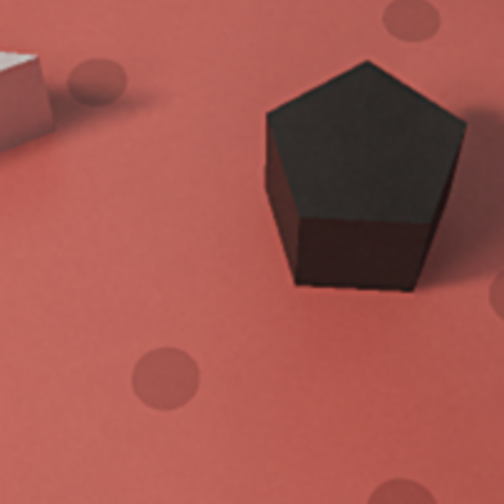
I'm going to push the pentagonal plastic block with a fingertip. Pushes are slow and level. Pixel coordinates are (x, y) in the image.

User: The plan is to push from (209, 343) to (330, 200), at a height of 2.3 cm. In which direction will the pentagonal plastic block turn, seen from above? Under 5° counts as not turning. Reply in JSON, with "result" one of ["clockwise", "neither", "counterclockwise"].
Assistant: {"result": "neither"}
